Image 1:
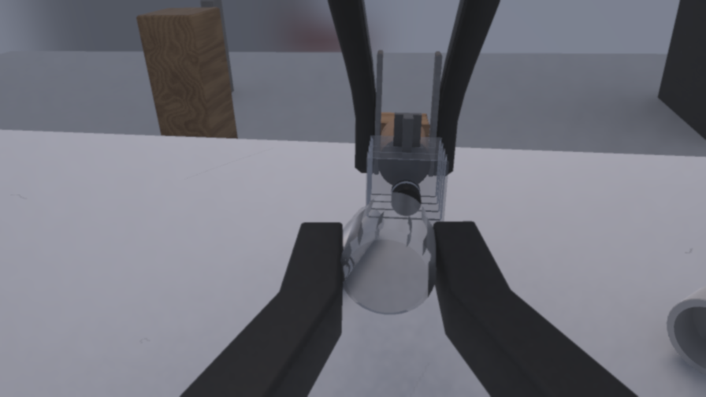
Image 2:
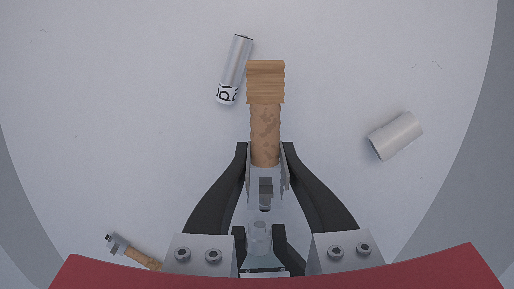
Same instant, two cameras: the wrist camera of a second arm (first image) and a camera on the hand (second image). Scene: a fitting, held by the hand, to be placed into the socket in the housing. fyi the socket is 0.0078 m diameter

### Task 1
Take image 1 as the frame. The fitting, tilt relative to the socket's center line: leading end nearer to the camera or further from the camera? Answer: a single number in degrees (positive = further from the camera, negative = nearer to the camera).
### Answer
-1
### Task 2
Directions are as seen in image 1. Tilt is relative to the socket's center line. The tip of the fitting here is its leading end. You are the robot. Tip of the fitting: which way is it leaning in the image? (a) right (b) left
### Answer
a
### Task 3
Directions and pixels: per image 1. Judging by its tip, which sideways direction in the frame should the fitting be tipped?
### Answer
Left
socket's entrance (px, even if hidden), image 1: (394, 223)
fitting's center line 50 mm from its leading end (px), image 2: (265, 132)
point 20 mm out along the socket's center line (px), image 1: (400, 192)
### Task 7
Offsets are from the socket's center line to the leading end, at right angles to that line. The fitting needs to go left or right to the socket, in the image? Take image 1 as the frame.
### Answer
Left
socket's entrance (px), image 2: (260, 224)
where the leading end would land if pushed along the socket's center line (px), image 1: (403, 224)
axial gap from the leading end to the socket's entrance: 13.1 mm
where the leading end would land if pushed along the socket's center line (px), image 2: (263, 224)
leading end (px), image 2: (264, 208)
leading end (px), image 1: (406, 202)
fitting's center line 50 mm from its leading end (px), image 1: (403, 148)
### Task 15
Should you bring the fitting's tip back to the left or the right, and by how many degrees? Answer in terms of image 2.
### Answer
The left, 4°
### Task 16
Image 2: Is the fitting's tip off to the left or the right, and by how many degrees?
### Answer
The right, 4°
